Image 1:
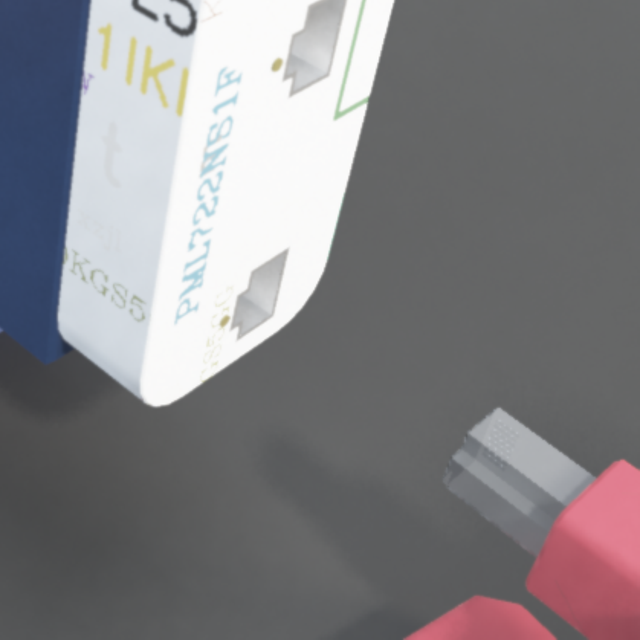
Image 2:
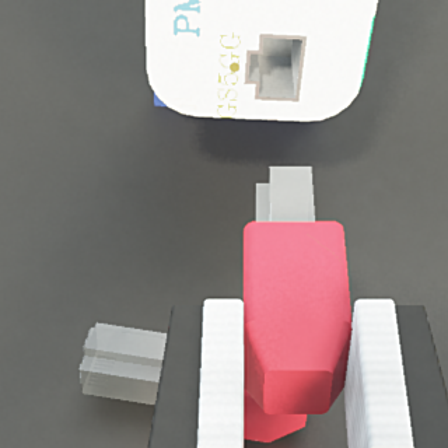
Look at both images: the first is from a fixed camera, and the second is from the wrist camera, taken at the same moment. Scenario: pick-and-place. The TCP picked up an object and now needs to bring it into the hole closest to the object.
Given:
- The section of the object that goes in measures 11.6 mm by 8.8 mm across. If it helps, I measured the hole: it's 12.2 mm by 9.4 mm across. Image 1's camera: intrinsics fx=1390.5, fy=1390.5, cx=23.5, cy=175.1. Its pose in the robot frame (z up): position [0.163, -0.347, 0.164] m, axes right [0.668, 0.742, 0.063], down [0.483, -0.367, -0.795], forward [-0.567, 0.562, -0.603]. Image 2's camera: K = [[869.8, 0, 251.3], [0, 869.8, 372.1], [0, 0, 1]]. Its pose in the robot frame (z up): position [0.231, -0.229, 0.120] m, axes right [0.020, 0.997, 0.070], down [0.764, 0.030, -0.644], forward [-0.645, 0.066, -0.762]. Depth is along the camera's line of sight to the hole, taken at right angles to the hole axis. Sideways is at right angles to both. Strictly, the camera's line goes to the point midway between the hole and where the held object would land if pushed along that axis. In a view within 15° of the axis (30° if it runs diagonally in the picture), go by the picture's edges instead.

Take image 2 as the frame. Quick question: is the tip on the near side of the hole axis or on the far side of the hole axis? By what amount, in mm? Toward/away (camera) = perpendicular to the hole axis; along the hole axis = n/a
1 mm to the far side
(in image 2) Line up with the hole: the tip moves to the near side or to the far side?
Near side
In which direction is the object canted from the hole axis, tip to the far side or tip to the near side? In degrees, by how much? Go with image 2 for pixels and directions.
2 degrees to the near side
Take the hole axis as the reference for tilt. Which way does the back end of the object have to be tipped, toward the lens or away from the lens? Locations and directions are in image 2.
Toward the lens
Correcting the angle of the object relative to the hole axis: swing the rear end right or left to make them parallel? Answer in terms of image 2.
Right
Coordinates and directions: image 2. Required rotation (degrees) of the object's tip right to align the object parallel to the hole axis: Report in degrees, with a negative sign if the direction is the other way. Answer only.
-2
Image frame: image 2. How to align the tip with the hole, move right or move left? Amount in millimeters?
0 mm
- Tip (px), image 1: (471, 447)
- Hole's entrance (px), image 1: (262, 294)
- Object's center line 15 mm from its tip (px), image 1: (570, 522)
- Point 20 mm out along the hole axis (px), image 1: (375, 371)
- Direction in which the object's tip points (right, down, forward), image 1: [-0.65, -0.52, 0.55]
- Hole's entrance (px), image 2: (279, 68)
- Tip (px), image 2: (289, 194)
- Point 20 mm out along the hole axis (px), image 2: (285, 130)
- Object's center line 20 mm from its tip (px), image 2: (292, 282)
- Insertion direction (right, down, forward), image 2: [-0.03, -0.76, 0.64]
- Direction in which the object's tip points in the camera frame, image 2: [0.00, -0.79, 0.62]
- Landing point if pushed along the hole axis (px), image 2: (278, 75)
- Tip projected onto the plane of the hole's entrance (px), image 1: (260, 302)
